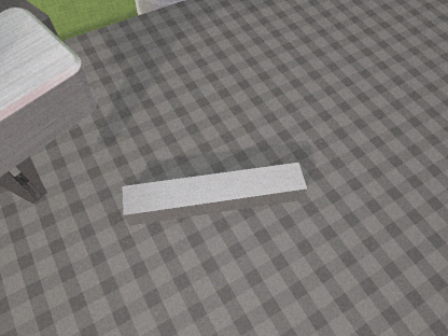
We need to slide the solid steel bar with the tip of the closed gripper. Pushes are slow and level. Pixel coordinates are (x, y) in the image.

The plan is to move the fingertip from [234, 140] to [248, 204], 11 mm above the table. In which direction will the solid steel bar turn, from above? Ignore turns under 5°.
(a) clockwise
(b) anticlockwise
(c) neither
a
